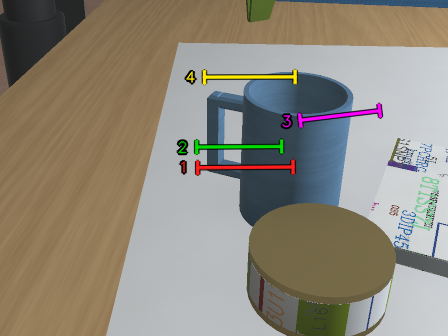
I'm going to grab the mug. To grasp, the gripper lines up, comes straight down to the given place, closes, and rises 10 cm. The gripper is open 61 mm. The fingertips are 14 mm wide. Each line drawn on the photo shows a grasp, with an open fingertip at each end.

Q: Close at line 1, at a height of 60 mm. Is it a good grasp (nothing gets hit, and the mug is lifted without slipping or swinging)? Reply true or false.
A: false
